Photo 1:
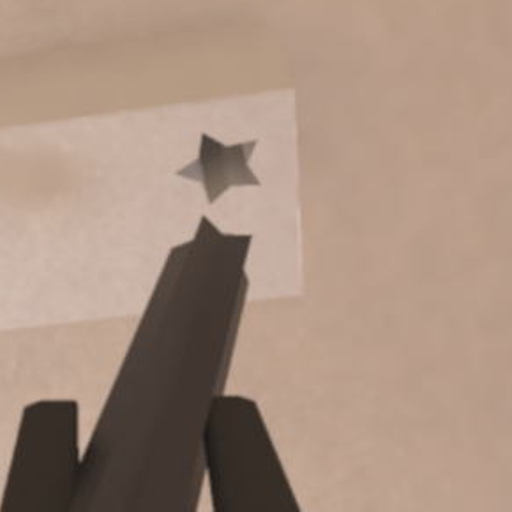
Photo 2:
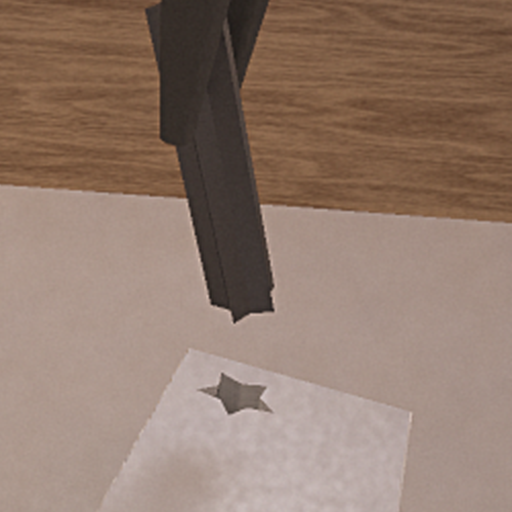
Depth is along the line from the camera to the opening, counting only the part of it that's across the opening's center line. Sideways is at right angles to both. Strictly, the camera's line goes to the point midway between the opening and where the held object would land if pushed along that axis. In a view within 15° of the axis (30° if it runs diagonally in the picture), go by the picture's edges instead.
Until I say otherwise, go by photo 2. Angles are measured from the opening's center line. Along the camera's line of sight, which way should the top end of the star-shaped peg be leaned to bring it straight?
Away from the camera

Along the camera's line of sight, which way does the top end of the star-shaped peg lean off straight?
Toward the camera

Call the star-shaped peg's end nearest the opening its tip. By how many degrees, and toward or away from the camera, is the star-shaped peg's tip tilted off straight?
13 degrees, away from the camera.

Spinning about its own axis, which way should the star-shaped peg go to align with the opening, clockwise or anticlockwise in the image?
It should go anticlockwise.

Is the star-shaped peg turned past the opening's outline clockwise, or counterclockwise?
clockwise

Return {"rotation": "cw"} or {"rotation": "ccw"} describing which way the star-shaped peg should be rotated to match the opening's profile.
{"rotation": "ccw"}

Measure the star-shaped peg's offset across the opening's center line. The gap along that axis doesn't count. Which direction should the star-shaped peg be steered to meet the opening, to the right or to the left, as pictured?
It should be steered to the right.

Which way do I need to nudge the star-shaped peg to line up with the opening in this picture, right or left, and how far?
Right, 2.4 mm

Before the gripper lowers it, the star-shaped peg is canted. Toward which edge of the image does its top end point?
Left

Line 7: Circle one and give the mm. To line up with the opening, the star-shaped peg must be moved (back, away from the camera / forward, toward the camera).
Back, away from the camera, 4.2 mm
